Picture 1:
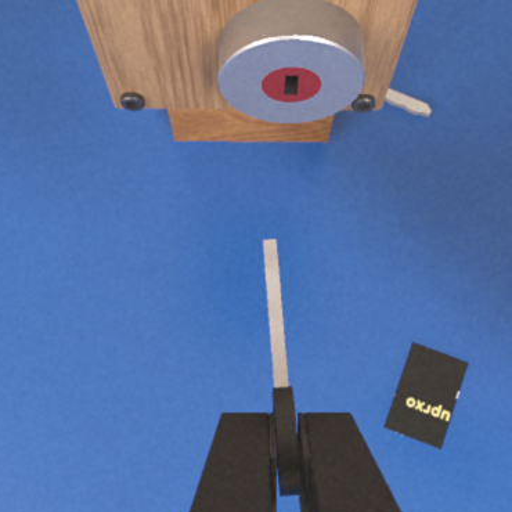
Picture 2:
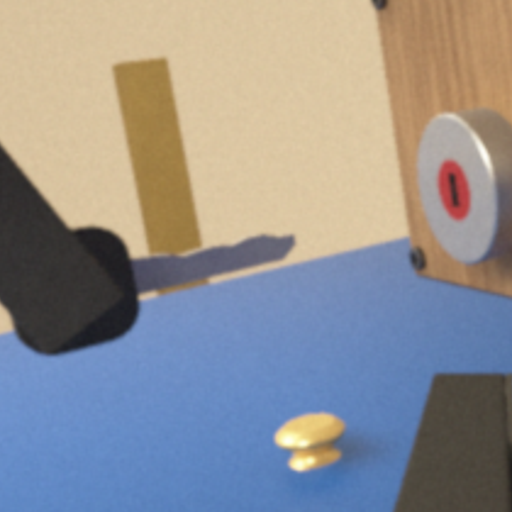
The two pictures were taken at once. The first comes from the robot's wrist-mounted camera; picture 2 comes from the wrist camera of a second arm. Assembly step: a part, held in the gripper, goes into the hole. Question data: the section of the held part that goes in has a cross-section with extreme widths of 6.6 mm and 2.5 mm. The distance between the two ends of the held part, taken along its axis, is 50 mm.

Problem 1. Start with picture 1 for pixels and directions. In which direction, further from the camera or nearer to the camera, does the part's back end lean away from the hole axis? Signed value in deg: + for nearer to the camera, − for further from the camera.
0
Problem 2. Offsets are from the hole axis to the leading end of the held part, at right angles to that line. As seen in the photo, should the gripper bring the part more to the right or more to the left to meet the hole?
It should bring it more to the right.
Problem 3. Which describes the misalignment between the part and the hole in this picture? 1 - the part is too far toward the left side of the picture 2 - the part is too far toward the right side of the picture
1
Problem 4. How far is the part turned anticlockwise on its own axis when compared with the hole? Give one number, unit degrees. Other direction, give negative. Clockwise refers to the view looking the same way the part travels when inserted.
1
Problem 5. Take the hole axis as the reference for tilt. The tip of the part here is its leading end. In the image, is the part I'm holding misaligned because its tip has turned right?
No
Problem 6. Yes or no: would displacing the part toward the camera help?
Yes
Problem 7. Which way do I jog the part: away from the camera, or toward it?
toward
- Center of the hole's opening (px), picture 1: (291, 85)
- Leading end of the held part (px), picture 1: (269, 241)
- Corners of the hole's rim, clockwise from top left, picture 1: (285, 75), (299, 75), (297, 94), (283, 94)
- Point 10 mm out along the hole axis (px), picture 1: (291, 128)
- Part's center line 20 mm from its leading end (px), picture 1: (277, 337)
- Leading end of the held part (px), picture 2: (292, 238)
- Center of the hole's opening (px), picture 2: (454, 190)
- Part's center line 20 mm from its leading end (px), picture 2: (189, 262)
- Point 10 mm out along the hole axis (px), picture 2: (410, 199)
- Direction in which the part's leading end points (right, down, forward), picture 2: [0.80, -0.21, 0.57]
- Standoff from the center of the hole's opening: 33.4 mm
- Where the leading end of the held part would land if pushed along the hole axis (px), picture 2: (445, 205)
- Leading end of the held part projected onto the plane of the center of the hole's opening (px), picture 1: (269, 94)
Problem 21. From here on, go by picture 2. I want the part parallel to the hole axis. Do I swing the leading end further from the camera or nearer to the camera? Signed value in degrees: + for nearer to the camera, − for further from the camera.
4
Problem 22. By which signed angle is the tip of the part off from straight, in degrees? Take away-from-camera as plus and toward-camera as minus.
+4°
